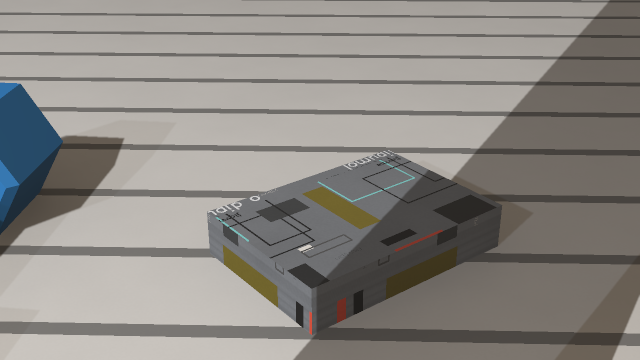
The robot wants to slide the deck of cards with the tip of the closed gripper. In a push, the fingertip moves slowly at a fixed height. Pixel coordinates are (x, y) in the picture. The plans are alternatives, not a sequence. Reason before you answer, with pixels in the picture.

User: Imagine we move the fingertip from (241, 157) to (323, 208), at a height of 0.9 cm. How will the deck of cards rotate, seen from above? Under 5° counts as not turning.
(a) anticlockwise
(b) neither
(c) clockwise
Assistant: Center of mass: (355, 229)
The line of the push goes through the center of mass.
That leaves almost no lever to turn it.
Answer: b

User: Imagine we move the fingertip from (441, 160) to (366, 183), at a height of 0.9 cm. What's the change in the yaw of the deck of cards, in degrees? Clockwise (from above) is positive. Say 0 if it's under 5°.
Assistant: Center of mass: (355, 229)
Looking along the push, its line passes 2.5 cm right of the center of mass.
Pushing on the right turns it counterclockwise.
Answer: -18

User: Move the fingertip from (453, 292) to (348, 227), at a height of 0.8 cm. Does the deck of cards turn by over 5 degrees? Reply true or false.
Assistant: Center of mass: (355, 229)
Looking along the push, its line passes 0.1 cm left of the center of mass.
That leaves almost no lever to turn it.
Answer: false

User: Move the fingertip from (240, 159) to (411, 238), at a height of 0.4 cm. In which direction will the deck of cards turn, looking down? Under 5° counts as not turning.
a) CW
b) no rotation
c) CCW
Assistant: Center of mass: (355, 229)
Looking along the push, its line passes 1.4 cm left of the center of mass.
Pushing on the left turns it clockwise.
Answer: a

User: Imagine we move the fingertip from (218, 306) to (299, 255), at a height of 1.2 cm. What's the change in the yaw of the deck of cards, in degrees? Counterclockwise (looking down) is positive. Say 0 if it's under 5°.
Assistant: Center of mass: (355, 229)
The line of the push goes through the center of mass.
That leaves almost no lever to turn it.
Answer: 0
